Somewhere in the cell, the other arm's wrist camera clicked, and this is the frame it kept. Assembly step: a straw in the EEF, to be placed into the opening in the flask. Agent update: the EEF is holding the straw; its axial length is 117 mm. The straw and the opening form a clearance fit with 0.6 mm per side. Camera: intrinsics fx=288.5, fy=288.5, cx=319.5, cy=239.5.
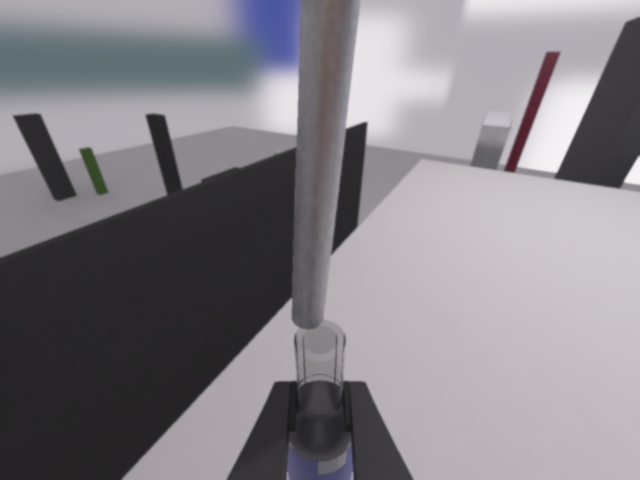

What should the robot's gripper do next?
Tilt the straw's rear end 4° to the left and 2° away from the viewer, pivoting on its tip. Shift the straw 0.0041 m to the right and 0.0030 m toward the viewer. Then guide it straight in.
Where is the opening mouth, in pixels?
[319, 338]
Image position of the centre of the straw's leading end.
[307, 316]
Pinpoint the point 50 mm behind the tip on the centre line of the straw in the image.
[318, 172]
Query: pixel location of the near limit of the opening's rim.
[320, 353]
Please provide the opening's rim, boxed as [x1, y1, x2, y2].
[302, 325, 337, 353]
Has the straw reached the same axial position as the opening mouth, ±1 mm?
No
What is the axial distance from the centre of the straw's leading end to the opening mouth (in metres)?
0.0076 m
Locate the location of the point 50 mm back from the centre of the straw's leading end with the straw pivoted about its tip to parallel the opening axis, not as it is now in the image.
[302, 169]
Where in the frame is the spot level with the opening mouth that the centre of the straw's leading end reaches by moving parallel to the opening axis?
[308, 332]
